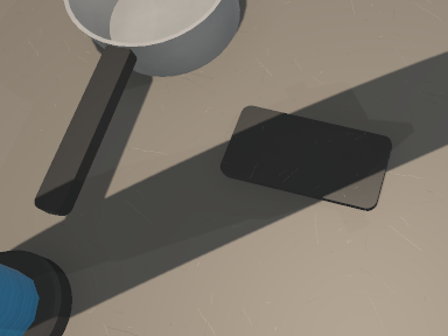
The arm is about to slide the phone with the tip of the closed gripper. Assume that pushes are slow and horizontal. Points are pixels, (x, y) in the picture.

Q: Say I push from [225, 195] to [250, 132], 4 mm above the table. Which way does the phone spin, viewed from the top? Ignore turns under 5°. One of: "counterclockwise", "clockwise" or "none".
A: clockwise
